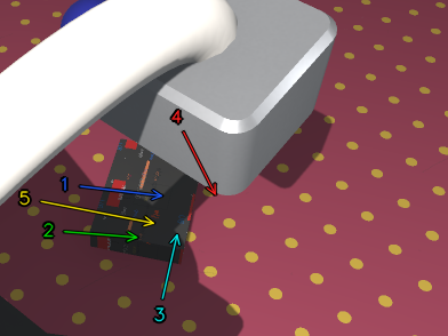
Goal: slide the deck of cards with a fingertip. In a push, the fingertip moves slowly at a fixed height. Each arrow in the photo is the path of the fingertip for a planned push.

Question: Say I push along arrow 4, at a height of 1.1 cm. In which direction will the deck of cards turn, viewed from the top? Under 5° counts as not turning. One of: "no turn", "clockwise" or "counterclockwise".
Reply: clockwise
